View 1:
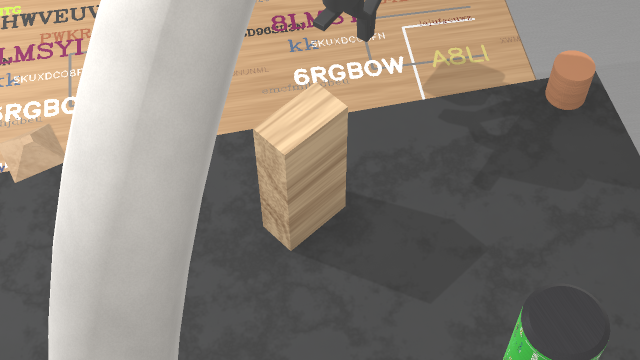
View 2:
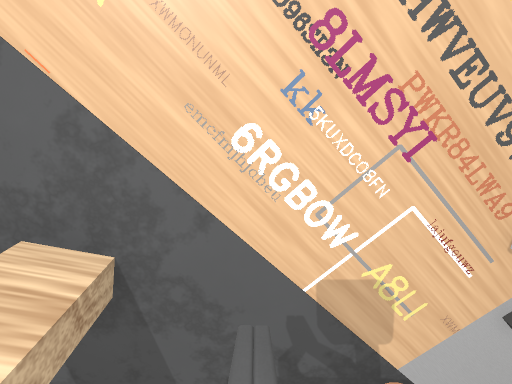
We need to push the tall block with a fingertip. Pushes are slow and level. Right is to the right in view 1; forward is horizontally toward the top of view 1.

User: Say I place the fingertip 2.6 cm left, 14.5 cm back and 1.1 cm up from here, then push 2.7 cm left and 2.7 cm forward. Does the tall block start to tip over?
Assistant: Yes
